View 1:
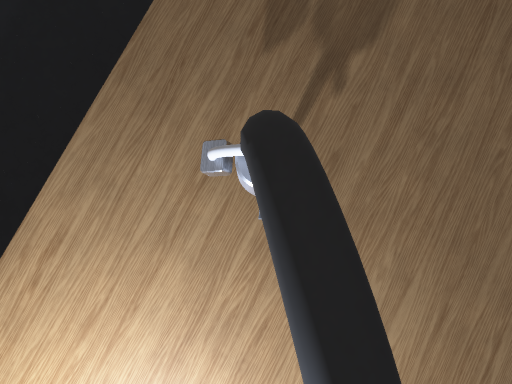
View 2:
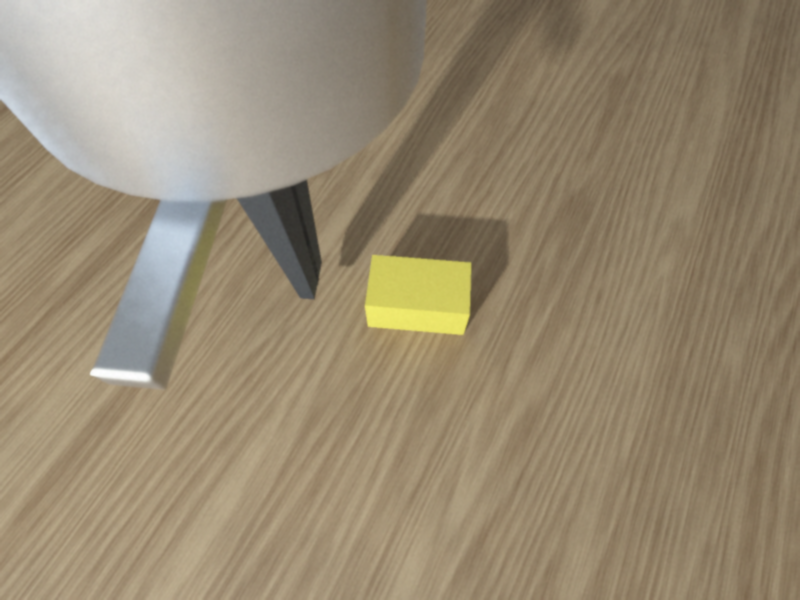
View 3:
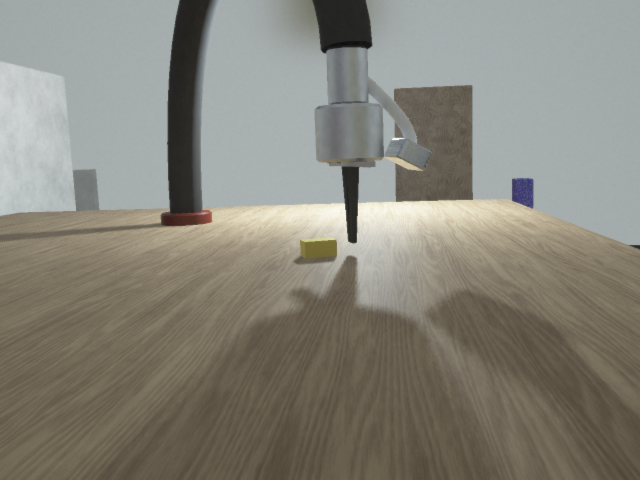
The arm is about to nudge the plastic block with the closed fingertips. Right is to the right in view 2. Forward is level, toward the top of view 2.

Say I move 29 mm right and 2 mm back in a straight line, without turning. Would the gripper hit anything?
Yes
